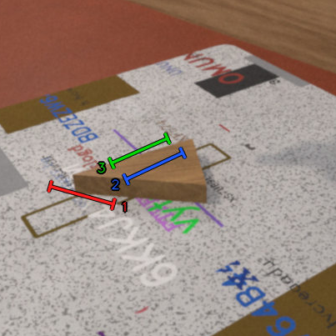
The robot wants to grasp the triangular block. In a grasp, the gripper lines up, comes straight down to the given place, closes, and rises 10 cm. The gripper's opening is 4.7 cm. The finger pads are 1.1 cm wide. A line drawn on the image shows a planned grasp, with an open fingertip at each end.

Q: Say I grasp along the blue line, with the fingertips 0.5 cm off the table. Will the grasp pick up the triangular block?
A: No.
